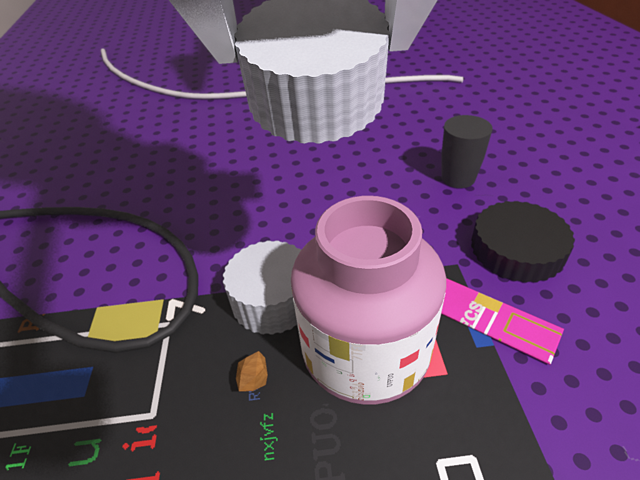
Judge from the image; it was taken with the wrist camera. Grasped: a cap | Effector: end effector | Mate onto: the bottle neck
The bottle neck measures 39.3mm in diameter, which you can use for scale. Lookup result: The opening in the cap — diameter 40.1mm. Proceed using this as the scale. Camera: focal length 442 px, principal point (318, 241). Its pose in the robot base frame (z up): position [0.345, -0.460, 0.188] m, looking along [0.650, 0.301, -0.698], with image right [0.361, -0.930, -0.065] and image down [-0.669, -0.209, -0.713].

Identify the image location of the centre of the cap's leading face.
(315, 96)
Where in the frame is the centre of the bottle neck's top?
(368, 227)
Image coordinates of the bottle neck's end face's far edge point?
(365, 195)
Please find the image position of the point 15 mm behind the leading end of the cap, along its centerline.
(313, 54)
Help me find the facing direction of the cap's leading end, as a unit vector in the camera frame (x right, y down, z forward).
[0.05, 0.56, 0.83]
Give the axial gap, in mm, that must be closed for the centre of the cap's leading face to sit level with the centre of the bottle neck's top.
44.1 mm
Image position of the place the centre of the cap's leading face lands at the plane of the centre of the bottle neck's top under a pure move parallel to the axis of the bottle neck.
(323, 200)
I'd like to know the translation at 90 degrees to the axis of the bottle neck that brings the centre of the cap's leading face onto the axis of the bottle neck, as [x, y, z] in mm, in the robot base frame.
[-10.3, -21.6, 0.0]
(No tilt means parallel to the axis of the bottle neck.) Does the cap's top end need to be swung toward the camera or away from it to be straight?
The top end needs to be swung away from the camera.
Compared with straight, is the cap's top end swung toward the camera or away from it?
The top end is swung toward the camera.
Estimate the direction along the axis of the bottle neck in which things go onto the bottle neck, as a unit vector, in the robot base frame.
[0.00, 0.00, -1.00]
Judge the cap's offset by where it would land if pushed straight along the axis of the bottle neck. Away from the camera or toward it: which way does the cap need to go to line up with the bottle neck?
toward
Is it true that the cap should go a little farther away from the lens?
No
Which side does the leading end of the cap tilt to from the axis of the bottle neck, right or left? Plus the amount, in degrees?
1° left
